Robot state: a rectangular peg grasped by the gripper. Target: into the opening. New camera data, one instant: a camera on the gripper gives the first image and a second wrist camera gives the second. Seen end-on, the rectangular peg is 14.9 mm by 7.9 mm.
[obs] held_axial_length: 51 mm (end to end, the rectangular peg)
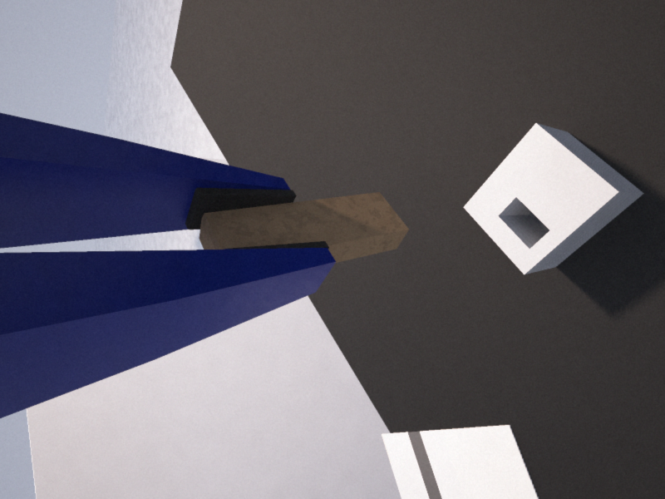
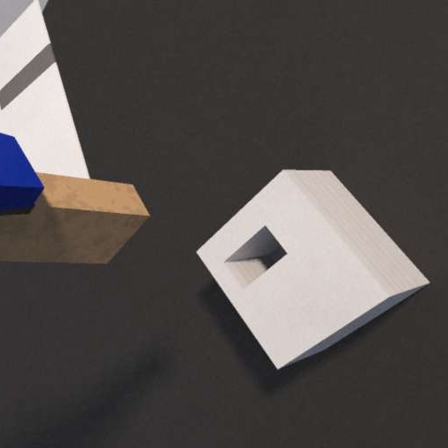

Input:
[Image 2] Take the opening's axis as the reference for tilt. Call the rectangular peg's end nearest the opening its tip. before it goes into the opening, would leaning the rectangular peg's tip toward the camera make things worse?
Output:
yes
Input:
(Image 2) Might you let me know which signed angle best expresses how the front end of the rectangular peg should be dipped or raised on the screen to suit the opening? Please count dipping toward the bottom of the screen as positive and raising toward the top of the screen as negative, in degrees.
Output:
-7°
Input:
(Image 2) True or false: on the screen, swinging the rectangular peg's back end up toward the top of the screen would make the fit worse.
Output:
True
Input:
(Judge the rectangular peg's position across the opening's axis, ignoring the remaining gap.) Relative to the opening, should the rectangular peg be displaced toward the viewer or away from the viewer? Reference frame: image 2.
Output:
Away from the viewer
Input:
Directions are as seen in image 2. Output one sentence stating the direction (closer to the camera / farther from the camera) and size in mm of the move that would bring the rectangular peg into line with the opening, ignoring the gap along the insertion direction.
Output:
Move it 5.1 mm farther from the camera.
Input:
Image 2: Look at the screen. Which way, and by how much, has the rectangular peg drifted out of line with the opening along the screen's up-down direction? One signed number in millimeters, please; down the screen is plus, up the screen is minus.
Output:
-11.0 mm
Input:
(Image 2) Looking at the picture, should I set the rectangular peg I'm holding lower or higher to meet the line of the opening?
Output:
lower
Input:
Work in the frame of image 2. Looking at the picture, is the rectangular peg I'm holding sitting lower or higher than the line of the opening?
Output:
higher
